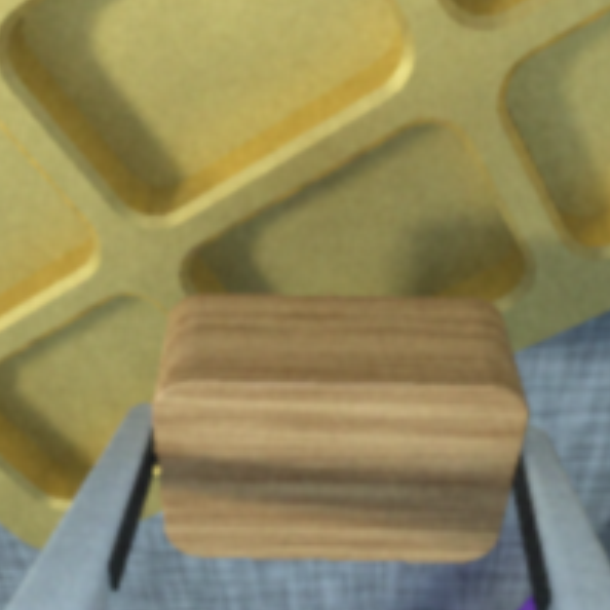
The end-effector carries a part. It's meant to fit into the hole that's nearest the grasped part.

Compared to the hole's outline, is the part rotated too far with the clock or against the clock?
with

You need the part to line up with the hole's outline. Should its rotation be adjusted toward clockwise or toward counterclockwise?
It should be adjusted toward counterclockwise.

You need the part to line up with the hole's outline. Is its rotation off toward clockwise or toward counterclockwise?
It's off toward clockwise.

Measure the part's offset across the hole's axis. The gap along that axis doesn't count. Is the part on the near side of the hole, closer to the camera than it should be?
No

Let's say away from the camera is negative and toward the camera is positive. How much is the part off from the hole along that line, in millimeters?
-6 mm

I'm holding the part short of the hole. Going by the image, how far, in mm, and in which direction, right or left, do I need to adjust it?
6 mm, right

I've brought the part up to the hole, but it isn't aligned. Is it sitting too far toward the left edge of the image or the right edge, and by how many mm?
The left edge, 6 mm
